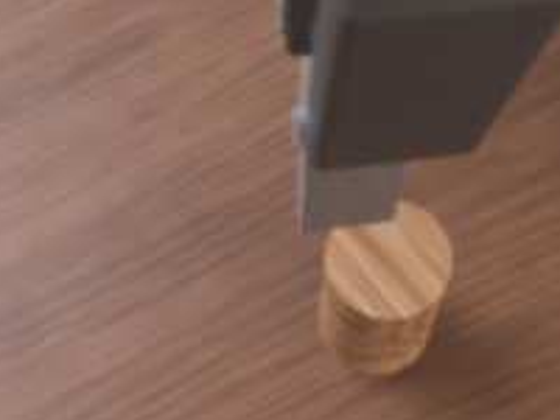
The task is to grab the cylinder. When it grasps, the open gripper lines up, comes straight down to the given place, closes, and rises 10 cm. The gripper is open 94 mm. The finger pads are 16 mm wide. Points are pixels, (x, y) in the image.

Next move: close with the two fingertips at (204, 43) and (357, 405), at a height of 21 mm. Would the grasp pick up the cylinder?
No.
